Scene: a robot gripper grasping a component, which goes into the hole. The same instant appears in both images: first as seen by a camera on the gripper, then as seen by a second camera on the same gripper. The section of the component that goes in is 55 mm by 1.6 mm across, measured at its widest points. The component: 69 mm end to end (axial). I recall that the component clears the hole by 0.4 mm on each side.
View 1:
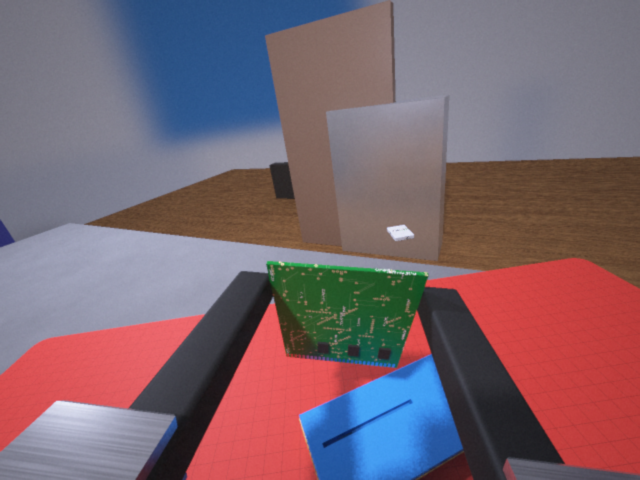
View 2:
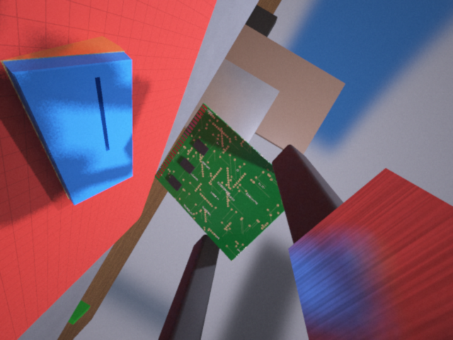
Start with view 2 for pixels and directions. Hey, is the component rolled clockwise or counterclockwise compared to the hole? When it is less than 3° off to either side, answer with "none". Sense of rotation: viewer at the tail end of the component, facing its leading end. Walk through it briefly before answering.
Across its leading end, its midline runs from [155, 175] to [203, 104]
Matched to the hole, that would run from [171, 168] to [185, 105]
So it's rolled about 29° clockwise
Answer: clockwise
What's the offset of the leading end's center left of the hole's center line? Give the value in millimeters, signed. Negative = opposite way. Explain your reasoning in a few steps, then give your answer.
Leading end at [177, 142], hole at [103, 120]
Gap along the axis ≈ 40.9 mm
Pushed straight in, it lands at [135, 99]
Its miss has a component of 37.3 px right
Scale that way ≈ 1.67 px/mm
Offset = 37.3 / 1.67 = 22.3 mm
Answer: -22.3
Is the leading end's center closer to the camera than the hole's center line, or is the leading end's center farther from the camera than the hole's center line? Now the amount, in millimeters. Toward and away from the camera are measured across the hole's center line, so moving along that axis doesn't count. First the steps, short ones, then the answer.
View 2: leading end at [177, 142], hole at [103, 120]
View 1: leading end at [340, 360], hole at [369, 422]
Let g be the gap along the axis, d the offset away from view 2's camera, and s the offset to the right in view 2
s ≈ 22.3 mm
In view 2 it looks 30.4 mm out along the axis: 0.74 g + 0.67 d - 0.07 s = 30.4
In view 1 it looks 19.3 mm out along the axis: 0.29 g + 0.93 d + 0.23 s = 19.3
Solving: g = 41.0 mm, d = 2.5 mm
Answer: farther, 2.5 mm
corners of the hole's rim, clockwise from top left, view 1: [322, 443], [410, 398], [413, 402], [323, 448]
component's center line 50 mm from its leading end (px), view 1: [343, 301]
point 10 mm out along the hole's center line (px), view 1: [371, 416]
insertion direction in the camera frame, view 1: [0.01, 0.74, 0.67]
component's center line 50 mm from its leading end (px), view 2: [238, 203]
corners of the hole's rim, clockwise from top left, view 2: [94, 77], [99, 77], [109, 149], [106, 151]
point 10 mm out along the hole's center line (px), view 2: [113, 130]
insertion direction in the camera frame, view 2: [-0.70, -0.68, 0.21]
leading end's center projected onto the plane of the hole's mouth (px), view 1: [339, 392]
